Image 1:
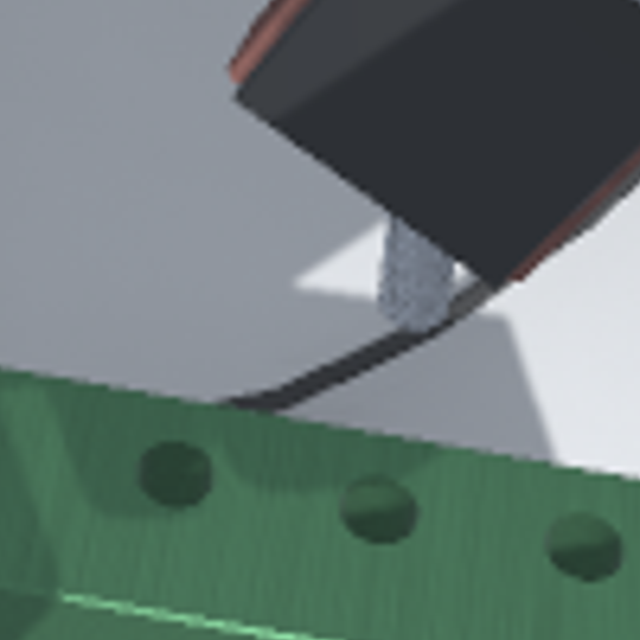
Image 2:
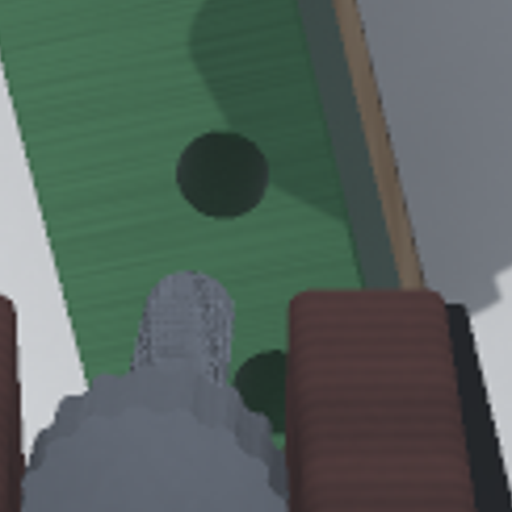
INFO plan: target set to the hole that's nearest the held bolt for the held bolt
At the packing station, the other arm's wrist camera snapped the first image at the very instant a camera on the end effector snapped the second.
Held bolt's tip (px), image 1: (413, 303)
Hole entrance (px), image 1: (378, 510)
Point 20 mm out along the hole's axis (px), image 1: (403, 367)
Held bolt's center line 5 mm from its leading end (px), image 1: (418, 262)
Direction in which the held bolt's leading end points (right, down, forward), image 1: [-0.02, 0.80, 0.60]
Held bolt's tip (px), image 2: (189, 312)
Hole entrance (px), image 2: (222, 174)
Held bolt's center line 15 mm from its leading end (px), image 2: (174, 399)
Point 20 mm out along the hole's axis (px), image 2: (200, 268)
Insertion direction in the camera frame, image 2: [0.12, -0.22, 0.97]
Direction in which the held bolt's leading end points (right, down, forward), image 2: [0.10, -0.19, 0.98]
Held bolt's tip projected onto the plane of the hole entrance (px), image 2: (222, 173)
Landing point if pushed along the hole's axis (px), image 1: (377, 510)

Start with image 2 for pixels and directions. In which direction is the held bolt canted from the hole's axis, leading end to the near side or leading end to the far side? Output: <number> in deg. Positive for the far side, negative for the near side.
2

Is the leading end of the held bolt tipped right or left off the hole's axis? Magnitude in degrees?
1 degree left

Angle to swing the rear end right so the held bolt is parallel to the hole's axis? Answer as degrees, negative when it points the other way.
-1
